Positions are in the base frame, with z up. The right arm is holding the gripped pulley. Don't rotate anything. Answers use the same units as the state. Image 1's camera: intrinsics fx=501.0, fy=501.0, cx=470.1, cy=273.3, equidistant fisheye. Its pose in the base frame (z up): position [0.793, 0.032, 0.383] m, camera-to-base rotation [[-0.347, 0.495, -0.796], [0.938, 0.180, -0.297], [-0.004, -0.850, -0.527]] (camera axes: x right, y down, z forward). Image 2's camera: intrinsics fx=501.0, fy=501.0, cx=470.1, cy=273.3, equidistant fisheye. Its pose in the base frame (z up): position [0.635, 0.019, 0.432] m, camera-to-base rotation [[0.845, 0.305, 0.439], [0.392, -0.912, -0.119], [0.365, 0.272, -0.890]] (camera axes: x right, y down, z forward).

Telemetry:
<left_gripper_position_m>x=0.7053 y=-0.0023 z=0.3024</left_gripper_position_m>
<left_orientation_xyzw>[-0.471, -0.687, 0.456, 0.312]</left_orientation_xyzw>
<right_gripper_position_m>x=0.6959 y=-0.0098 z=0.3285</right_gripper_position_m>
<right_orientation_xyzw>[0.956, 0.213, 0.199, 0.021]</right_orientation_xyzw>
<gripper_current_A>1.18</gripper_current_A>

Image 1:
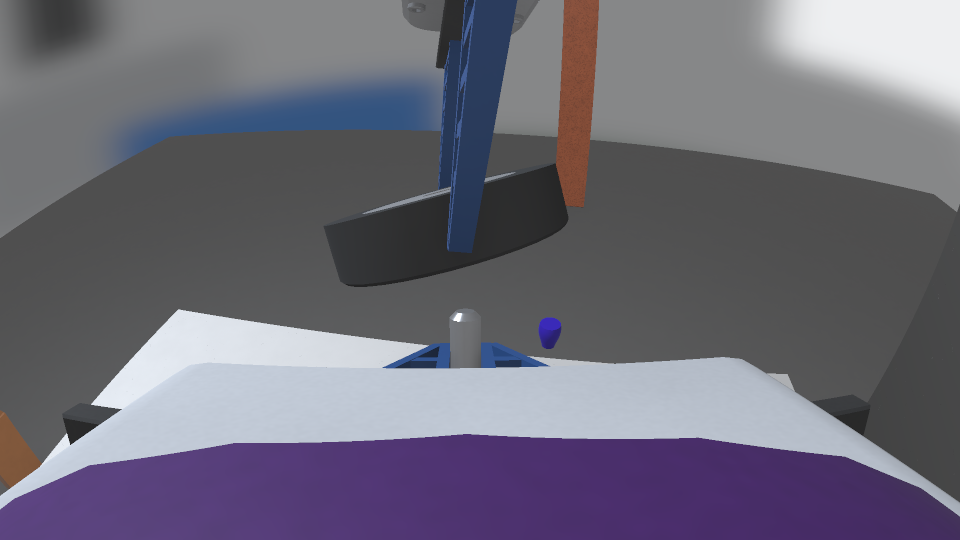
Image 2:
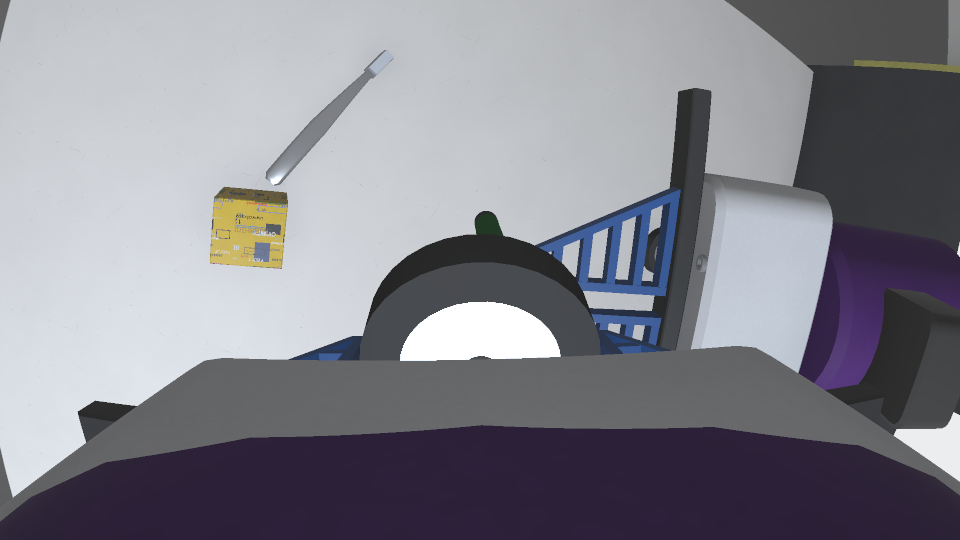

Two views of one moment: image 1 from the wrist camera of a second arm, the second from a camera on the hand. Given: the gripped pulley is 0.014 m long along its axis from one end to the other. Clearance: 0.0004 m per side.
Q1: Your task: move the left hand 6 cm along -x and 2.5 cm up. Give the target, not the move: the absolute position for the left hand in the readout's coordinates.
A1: x=0.6453 y=-0.0023 z=0.3274
